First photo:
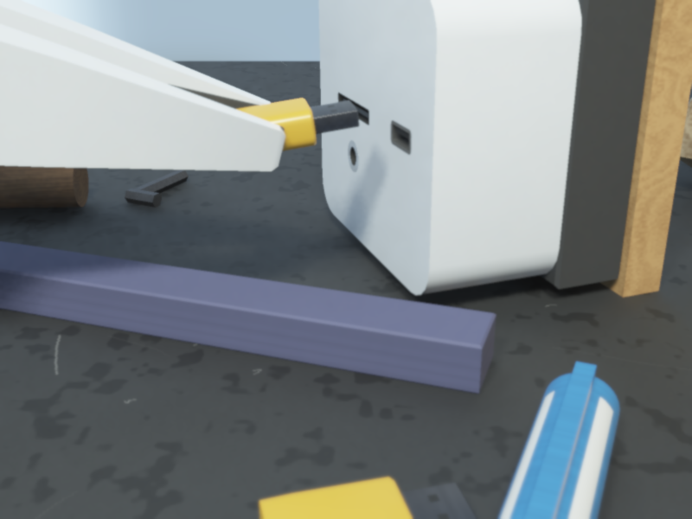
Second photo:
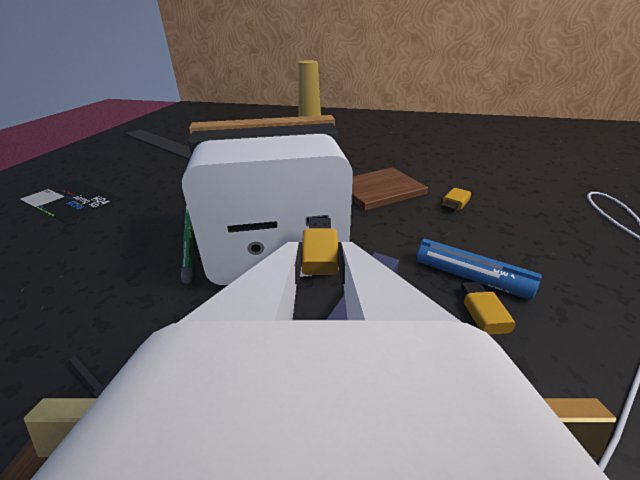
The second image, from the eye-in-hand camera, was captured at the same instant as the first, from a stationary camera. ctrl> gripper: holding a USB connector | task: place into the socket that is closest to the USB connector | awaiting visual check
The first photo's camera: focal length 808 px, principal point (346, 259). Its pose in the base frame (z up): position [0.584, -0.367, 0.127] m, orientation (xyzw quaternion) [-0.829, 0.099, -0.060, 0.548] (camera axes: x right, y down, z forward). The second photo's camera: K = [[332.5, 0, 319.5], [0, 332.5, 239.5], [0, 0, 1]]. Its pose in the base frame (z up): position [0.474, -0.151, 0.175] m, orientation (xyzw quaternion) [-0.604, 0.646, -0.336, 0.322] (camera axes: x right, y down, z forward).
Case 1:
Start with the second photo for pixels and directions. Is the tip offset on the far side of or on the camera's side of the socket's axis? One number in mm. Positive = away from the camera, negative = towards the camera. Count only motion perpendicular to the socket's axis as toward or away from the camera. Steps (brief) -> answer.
The second photo: tip at (320, 221), socket at (317, 220)
The first photo: tip at (354, 113), socket at (400, 137)
Let g be the gap along the axis, d the offset away from the second photo's camera, and s the offset to the right in the second photo
s ≈ 1.5 mm
In the second photo it looks 0.7 mm out along the axis: 0.53 g + 0.85 d - 0.01 s = 0.7
In the first photo it looks 11.6 mm out along the axis: 0.92 g + 0.01 d - 0.38 s = 11.6
Solving: g = 13.3 mm, d = -7.5 mm
Answer: -7.5
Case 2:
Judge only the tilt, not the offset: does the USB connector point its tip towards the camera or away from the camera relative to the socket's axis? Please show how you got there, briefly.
Tip at (320, 221)
30 mm back along its center line: (320, 258)
If it were straight, that would be at (330, 252)
The difference has a component of 3.8 px away from the camera
At about 1.6 px/mm, that's 3.8 / 1.6 = 2.4 mm
Its rear end leans asin(2.4 / 30) = 5° that way, so its tip points towards the camera
Answer: Towards
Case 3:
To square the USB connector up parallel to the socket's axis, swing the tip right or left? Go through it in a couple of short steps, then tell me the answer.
Tip at (320, 221)
30 mm back along its center line: (320, 258)
If it were straight, that would be at (330, 252)
The difference has a component of 11.7 px left
At about 2.03 px/mm, that's 11.7 / 2.03 = 5.8 mm
Its rear end leans asin(5.8 / 30) = 11° that way, so its tip points right
Answer: Left
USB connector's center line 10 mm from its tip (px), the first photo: (317, 119)
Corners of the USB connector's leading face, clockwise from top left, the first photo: (349, 99), (357, 110), (359, 126), (351, 116)
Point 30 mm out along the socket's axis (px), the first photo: (295, 147)
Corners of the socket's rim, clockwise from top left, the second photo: (307, 218), (327, 216), (327, 223), (307, 225)
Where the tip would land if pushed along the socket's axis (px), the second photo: (316, 209)
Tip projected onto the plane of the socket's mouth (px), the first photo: (400, 109)
